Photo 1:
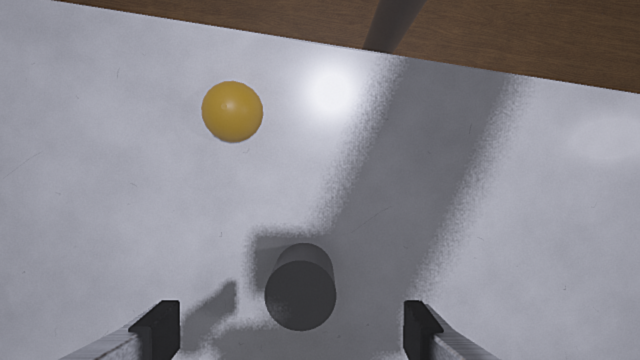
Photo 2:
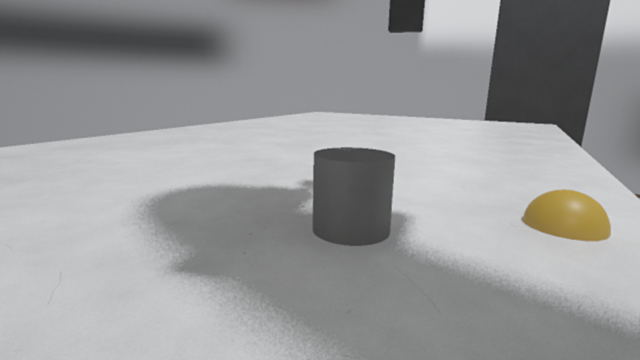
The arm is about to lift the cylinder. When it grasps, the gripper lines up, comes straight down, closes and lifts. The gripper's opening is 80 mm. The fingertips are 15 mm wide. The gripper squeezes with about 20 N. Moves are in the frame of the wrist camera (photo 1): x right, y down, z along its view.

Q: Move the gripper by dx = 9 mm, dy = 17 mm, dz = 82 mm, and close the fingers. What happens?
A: It's held firmly, and lifts cleanly.

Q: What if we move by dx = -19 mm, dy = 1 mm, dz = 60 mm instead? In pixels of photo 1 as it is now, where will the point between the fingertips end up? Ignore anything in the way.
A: (267, 275)

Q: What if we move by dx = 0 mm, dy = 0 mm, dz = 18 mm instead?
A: (295, 304)

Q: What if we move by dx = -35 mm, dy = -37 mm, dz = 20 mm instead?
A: (214, 215)

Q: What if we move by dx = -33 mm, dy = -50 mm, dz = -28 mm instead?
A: (158, 189)

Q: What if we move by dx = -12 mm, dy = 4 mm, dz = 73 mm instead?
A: (283, 275)

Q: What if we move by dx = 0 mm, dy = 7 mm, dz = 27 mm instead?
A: (297, 312)

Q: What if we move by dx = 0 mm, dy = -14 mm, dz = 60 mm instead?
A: (301, 249)

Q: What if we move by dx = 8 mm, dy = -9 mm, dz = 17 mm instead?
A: (314, 283)
